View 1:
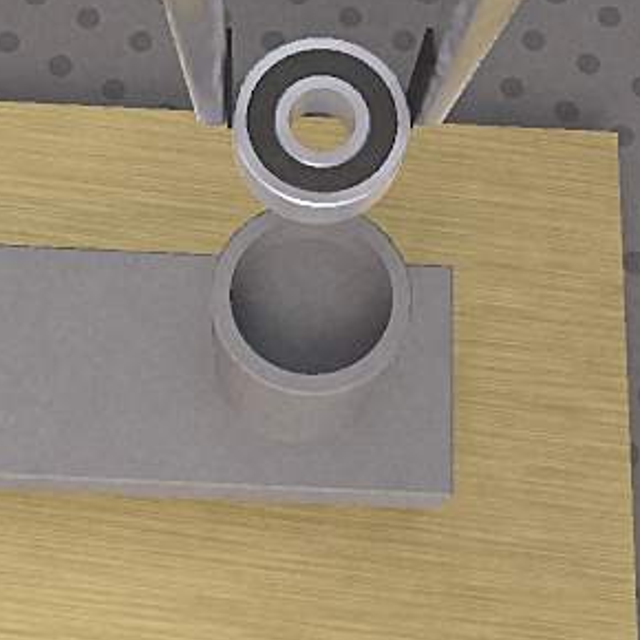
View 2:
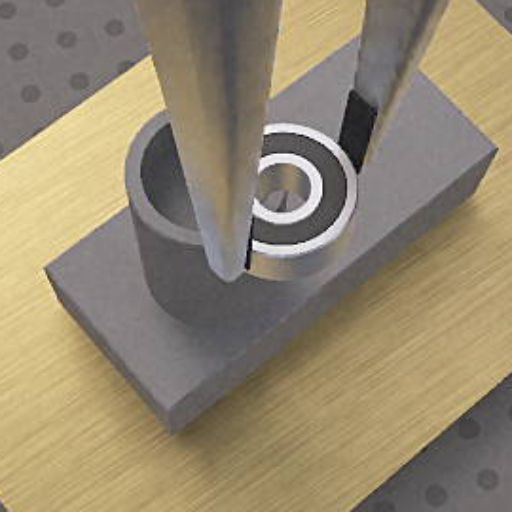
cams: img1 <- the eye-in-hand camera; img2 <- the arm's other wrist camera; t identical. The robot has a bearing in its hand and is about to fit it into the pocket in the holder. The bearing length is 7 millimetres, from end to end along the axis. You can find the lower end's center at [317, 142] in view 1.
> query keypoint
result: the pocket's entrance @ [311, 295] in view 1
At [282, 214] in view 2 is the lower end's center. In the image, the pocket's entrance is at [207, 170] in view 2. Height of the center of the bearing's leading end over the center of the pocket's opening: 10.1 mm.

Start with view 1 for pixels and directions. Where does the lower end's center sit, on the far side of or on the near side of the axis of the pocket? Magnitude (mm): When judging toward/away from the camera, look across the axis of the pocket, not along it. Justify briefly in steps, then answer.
View 1: lower end at [317, 142], pocket at [311, 295]
View 2: lower end at [282, 214], pocket at [207, 170]
Let g be the gap along the axis, d the offset away from view 1's camera, and s the offset to the right in view 1
s ≈ -3.0 mm
In view 1 it looks 19.5 mm out along the axis: 0.31 g + 0.95 d + 0.03 s = 19.5
In view 2 it looks -6.7 mm out along the axis: 0.5 g - 0.75 d - 0.43 s = -6.7
Solving: g = 10.0 mm, d = 17.3 mm
Final answer: far side, 17.3 mm
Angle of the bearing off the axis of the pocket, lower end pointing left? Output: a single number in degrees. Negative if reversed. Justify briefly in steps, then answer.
Lower end at [317, 142]
10 mm back along its center line: [323, 111]
If it were straight, that would be at [323, 105]
The difference has a component of 1.4 px right
At about 8.28 px/mm, that's 1.4 / 8.28 = 0.2 mm
Its back end leans asin(0.2 / 10) = 1° that way, so its lower end points left
Final answer: 1
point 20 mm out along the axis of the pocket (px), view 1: [323, 243]
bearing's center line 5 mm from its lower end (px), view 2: [282, 197]
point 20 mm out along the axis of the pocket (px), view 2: [204, 98]
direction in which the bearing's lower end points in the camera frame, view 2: [0.03, 0.29, 0.96]
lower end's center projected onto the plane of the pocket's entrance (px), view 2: [278, 244]
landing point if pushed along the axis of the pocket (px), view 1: [312, 175]
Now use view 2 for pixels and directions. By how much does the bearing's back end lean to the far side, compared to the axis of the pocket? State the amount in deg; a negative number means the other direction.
3
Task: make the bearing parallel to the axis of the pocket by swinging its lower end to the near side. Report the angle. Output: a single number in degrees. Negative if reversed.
-3
